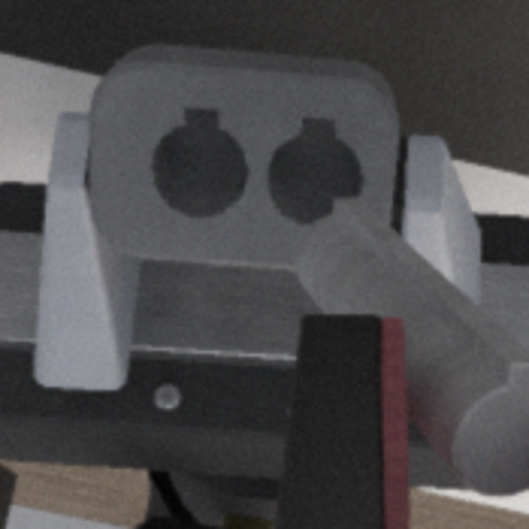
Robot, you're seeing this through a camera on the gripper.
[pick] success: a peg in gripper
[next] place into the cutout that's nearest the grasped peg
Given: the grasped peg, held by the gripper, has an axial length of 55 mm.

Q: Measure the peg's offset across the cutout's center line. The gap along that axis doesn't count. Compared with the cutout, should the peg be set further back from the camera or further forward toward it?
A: Further forward
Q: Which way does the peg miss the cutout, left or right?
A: right
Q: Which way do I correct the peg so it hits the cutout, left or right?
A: left
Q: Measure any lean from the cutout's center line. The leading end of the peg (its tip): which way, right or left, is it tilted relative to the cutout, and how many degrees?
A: Left, 18°
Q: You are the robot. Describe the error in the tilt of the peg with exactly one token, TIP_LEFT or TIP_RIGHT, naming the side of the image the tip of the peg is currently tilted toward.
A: TIP_LEFT
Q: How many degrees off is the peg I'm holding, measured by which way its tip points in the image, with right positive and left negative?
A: -18°
